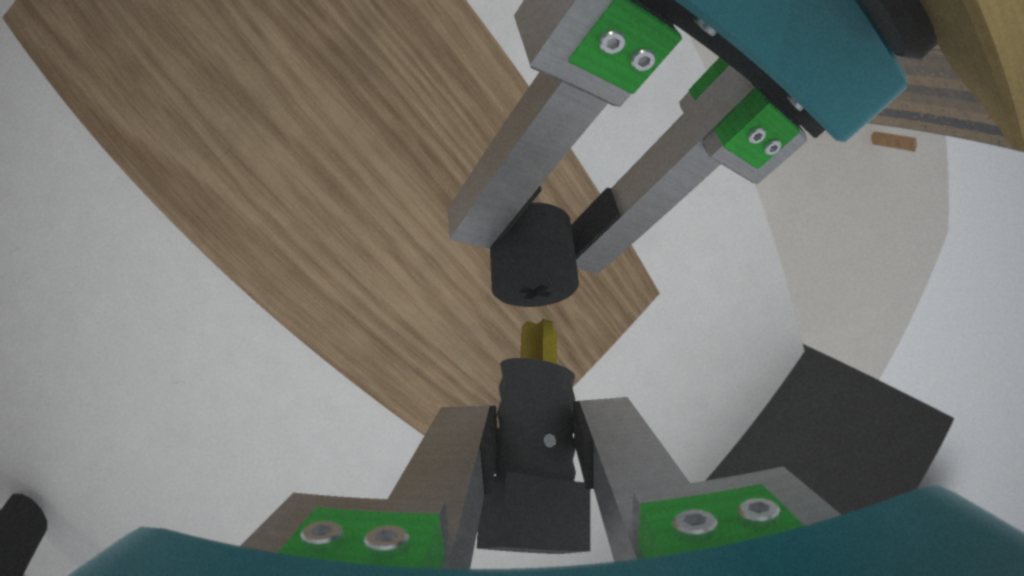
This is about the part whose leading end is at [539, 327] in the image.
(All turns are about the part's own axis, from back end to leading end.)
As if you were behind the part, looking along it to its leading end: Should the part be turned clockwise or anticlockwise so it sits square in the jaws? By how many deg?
anticlockwise, 30 degrees
